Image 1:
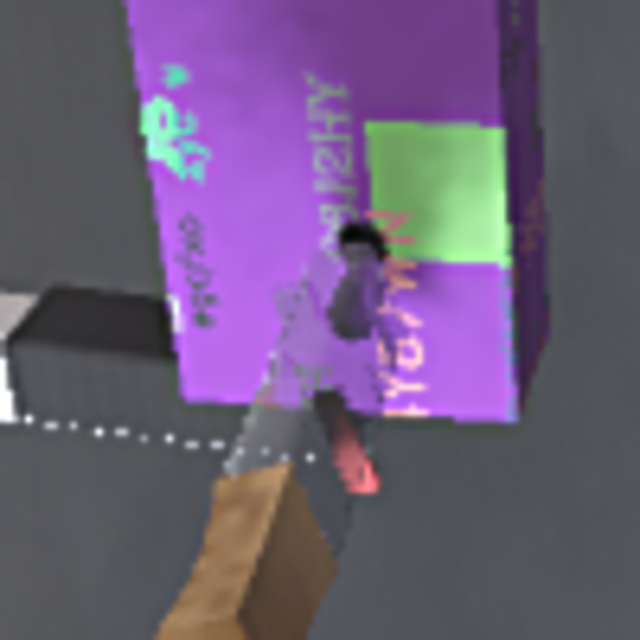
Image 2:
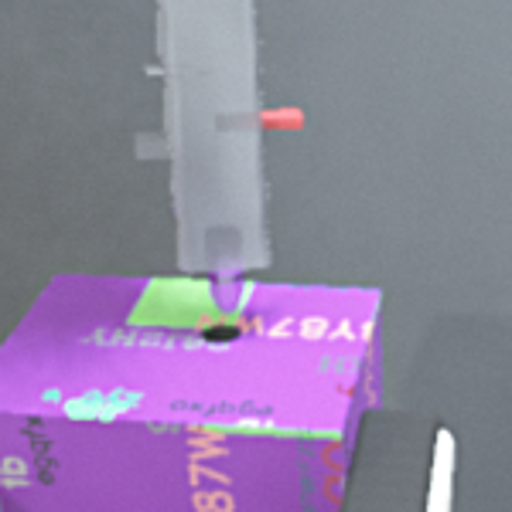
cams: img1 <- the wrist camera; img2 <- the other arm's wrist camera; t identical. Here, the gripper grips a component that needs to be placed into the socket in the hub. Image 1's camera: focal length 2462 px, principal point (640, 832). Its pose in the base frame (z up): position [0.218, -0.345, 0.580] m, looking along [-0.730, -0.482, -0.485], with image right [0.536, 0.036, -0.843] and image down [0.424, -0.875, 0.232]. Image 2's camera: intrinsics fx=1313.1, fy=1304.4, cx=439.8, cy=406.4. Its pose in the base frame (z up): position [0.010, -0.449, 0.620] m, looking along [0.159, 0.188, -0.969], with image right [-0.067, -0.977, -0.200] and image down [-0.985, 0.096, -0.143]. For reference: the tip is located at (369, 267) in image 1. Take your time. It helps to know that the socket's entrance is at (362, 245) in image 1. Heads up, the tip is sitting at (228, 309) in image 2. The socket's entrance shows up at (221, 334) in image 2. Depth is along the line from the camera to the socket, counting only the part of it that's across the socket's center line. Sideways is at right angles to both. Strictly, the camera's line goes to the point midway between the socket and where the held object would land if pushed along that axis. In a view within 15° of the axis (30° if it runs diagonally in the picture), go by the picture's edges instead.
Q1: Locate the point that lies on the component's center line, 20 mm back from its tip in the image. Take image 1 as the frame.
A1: (325, 391)

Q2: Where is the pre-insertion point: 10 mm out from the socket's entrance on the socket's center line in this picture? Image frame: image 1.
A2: (332, 303)

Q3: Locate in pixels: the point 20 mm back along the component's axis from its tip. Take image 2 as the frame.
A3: (215, 124)

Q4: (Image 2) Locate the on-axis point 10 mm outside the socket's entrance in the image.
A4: (213, 248)

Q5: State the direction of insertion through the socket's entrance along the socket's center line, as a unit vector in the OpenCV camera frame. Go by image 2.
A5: [-0.01, 0.84, 0.54]

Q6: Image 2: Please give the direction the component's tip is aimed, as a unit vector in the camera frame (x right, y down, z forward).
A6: [-0.01, 0.88, 0.48]

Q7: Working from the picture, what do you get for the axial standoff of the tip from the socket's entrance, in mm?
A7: 2

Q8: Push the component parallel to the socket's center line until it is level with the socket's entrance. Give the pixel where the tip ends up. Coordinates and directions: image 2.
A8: (229, 329)

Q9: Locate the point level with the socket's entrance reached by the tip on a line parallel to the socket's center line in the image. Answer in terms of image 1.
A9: (376, 254)

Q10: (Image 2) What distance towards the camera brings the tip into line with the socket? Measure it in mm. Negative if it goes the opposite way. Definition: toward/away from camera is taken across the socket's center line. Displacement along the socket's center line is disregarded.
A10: 1

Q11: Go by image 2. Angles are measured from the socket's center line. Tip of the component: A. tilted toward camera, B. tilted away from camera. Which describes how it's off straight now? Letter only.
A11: A

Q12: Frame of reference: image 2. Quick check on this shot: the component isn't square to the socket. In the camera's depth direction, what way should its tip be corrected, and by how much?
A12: Away from the camera, 4°
